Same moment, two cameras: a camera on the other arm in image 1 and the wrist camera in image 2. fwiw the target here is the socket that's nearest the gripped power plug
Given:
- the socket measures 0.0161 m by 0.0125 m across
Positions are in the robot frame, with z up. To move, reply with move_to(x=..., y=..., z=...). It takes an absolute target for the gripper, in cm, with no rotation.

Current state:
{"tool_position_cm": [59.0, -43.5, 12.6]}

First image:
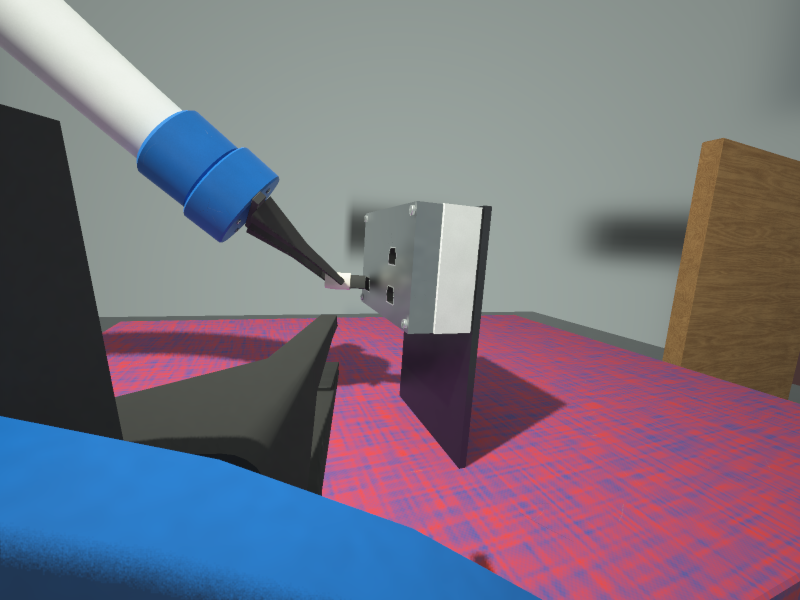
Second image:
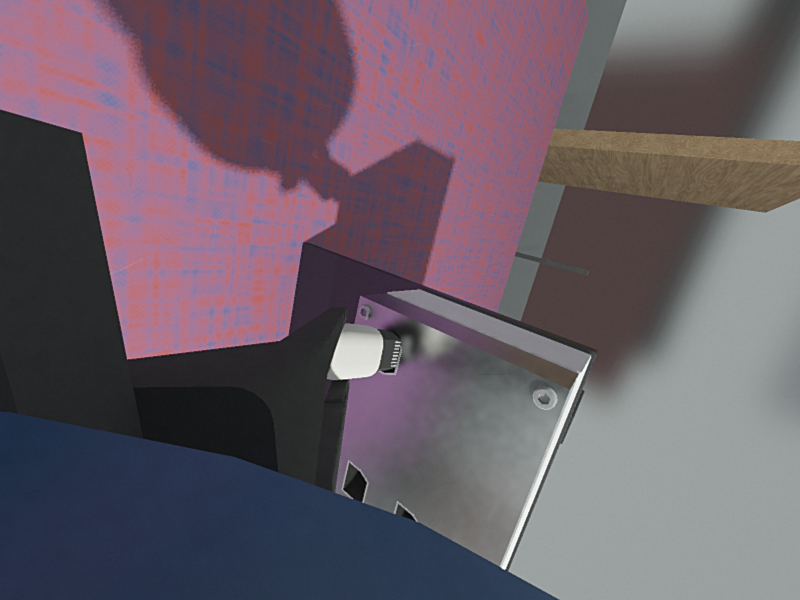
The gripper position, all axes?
[59.0, -43.5, 12.6]
